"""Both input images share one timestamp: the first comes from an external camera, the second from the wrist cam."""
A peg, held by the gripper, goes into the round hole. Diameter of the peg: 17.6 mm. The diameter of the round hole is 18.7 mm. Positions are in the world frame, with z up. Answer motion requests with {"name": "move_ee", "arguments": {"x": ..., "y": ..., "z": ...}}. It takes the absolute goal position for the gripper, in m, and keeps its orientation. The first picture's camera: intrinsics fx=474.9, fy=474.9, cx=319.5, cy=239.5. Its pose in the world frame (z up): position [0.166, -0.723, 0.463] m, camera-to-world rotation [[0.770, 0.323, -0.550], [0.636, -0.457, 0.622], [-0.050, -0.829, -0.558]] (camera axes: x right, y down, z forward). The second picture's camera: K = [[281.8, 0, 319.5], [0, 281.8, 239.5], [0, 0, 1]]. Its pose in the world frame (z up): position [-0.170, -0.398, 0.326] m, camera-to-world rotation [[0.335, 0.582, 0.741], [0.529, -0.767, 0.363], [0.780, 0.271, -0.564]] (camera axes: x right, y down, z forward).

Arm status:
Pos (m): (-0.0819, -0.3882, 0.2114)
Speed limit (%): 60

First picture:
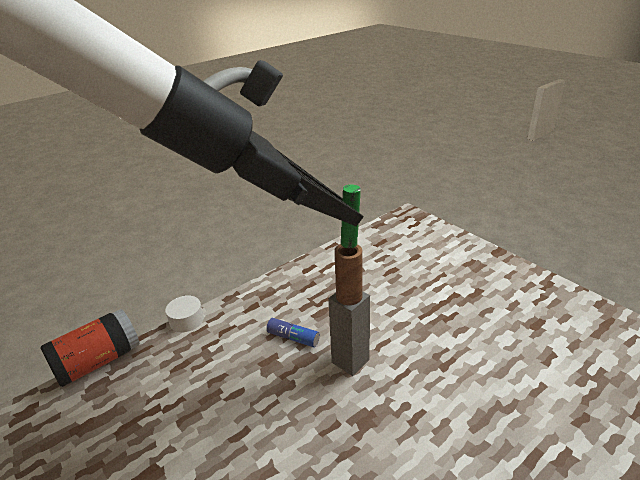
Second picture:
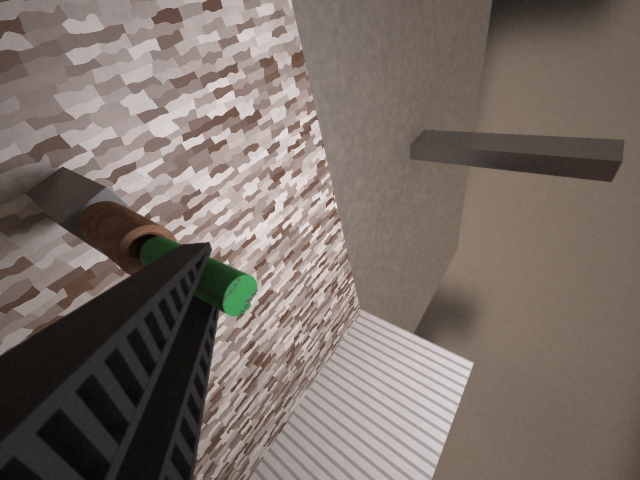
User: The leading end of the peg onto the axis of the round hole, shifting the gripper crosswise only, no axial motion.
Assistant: {"name": "move_ee", "arguments": {"x": -0.0816, "y": -0.3899, "z": 0.2114}}
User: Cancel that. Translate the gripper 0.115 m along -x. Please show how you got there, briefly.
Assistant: Now at (-0.0819, -0.3882, 0.2114)
Move by (-0.1150, 0.0000, 0.0000)
x: -0.0819 - 0.1150 = -0.1969
y: -0.3882 + 0.0000 = -0.3882
z: 0.2114 + 0.0000 = 0.2114
So: {"name": "move_ee", "arguments": {"x": -0.1969, "y": -0.3882, "z": 0.2114}}
